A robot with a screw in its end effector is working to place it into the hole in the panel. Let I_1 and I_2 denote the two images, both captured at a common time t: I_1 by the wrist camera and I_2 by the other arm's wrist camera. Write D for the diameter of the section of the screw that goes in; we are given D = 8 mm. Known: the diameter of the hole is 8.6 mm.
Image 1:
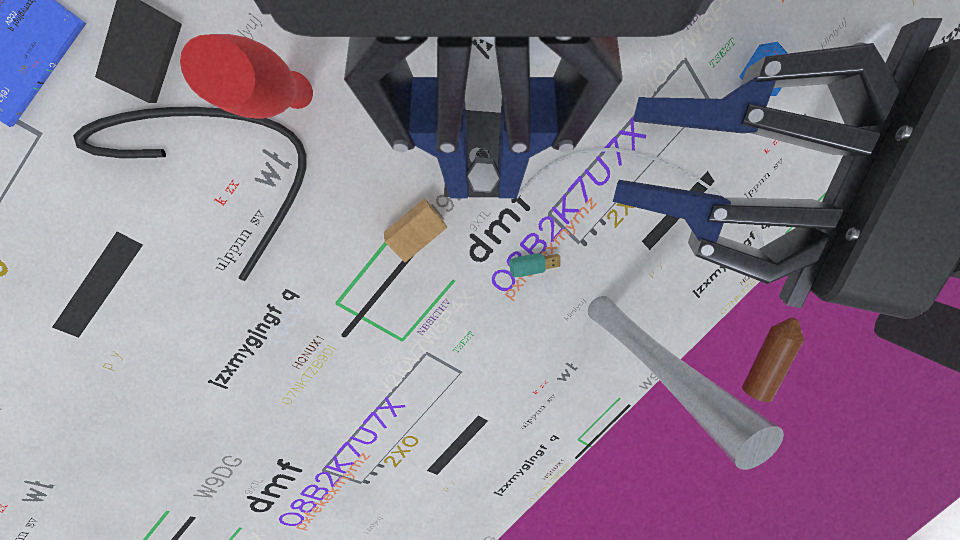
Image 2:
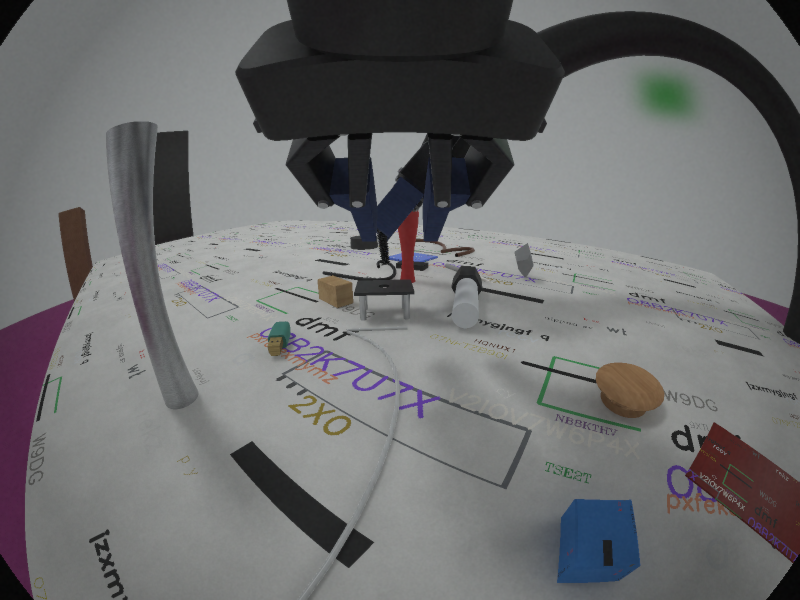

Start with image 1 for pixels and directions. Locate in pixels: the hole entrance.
(477, 156)

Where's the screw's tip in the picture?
(483, 156)

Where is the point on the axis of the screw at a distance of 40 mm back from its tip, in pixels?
(483, 177)

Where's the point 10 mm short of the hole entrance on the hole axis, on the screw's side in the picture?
(481, 158)

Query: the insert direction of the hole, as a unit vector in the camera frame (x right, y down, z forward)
[-0.26, -0.39, 0.88]

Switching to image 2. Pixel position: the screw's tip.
(385, 264)

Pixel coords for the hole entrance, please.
(384, 286)

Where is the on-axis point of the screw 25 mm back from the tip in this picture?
(381, 232)

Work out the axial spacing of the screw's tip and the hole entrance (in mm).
17 mm

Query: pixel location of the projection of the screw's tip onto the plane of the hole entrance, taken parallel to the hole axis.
(386, 285)

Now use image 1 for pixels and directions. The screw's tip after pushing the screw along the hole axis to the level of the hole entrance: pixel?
(475, 152)

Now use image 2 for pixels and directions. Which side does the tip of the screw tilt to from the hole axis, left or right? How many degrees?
Right, 6°

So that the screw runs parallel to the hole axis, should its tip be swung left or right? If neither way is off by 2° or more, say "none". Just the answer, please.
Left

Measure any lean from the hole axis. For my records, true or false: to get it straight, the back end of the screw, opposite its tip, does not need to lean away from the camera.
True

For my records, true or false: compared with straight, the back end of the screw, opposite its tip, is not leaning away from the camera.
False

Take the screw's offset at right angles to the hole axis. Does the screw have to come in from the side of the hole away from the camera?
Yes

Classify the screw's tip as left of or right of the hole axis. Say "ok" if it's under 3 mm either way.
ok

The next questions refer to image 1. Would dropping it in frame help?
Yes
